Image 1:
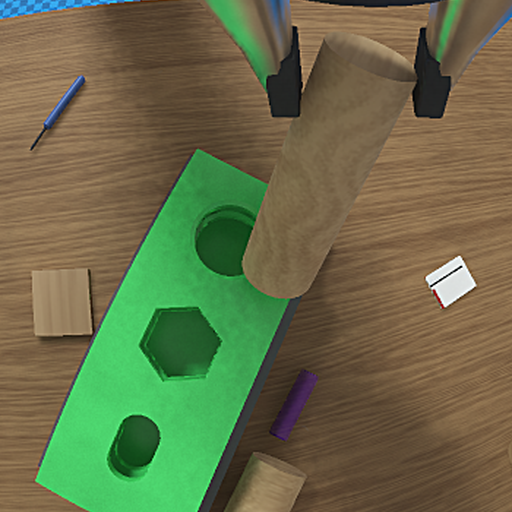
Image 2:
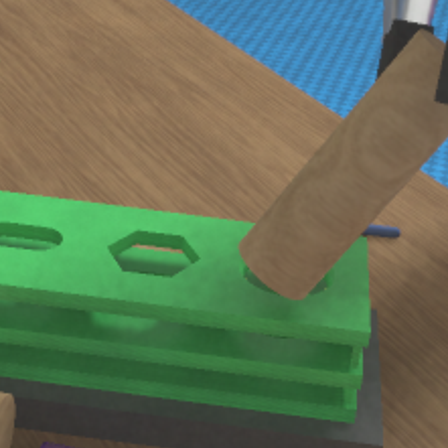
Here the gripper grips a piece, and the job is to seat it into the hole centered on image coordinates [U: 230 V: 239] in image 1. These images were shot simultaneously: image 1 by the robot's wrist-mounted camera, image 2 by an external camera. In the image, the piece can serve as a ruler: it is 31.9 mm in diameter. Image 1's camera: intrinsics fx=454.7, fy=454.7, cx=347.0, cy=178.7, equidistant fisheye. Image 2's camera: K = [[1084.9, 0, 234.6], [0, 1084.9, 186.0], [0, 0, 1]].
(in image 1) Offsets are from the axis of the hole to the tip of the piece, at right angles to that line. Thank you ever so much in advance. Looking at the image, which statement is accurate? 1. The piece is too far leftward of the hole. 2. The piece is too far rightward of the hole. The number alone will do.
2
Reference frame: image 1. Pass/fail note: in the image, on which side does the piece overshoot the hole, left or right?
Right
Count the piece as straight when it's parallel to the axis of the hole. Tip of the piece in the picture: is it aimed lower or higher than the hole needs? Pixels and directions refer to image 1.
lower
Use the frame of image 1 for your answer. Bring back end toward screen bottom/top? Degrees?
Toward screen bottom, 31°
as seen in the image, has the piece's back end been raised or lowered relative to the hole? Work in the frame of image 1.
it's been raised.
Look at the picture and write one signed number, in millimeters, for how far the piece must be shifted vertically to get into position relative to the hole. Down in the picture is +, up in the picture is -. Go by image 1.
-15 mm
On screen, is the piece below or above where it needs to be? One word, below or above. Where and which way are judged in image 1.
below
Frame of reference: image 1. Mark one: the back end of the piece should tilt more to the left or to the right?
left
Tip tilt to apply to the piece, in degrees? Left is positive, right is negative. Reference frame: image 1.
-7°
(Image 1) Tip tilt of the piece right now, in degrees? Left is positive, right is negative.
+7°
